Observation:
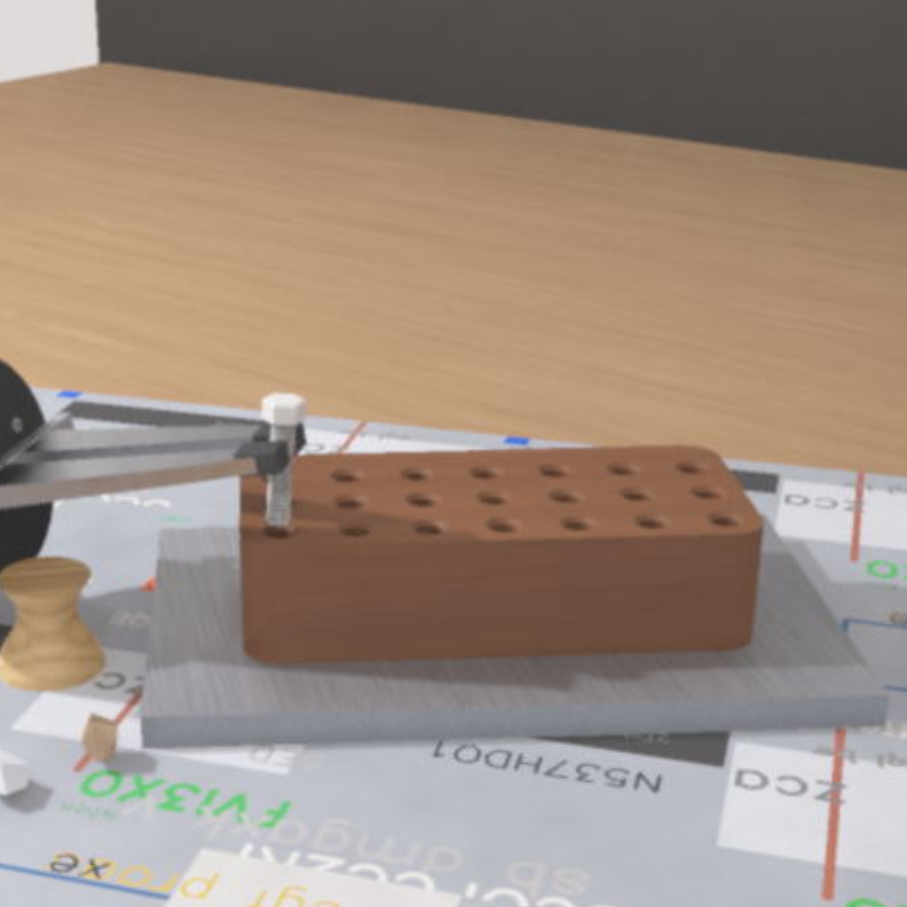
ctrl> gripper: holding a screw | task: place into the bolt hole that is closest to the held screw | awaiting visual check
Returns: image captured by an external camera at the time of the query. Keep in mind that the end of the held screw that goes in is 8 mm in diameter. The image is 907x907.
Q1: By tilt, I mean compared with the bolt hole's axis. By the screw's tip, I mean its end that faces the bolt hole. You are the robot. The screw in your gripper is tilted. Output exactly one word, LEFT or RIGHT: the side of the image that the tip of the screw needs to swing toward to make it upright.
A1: RIGHT

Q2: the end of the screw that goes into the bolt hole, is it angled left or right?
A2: left
